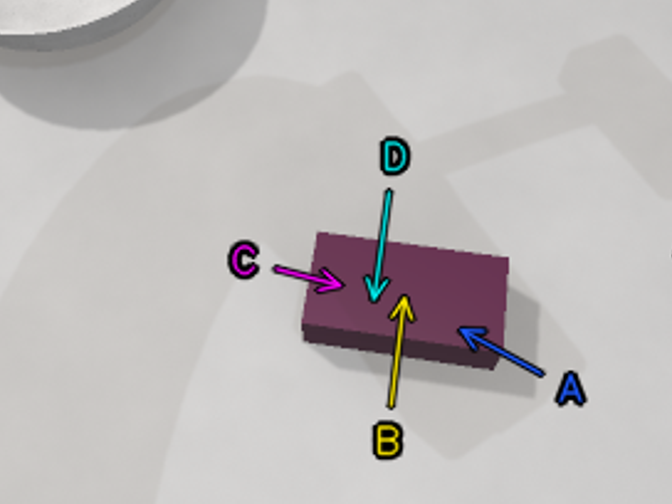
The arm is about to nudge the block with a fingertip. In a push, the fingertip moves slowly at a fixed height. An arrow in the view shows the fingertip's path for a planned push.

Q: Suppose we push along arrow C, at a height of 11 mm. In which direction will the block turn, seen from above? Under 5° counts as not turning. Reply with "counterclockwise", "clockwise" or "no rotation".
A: no rotation
